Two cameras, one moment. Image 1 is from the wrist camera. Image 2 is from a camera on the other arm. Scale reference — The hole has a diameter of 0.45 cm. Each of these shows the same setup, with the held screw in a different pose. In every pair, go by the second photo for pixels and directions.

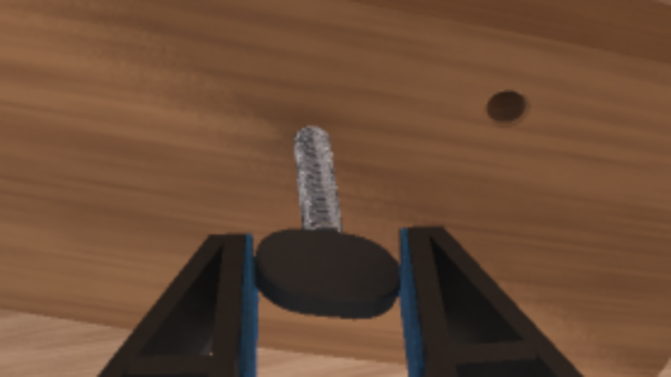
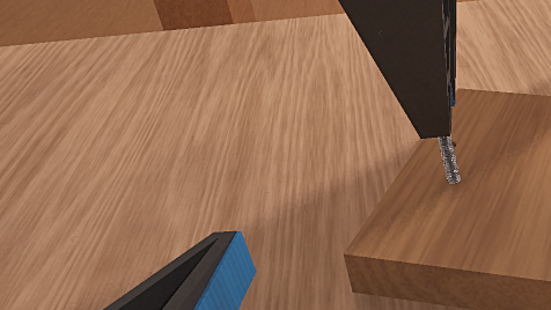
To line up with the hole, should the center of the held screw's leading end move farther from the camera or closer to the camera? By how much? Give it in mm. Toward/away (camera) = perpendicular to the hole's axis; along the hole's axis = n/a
21.9 mm farther

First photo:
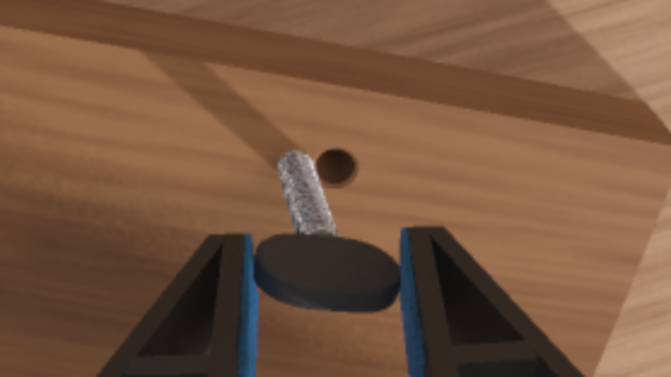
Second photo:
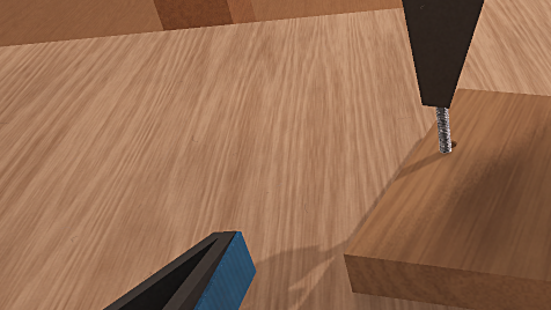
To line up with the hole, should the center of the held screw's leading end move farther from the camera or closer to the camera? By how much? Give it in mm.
4.4 mm farther
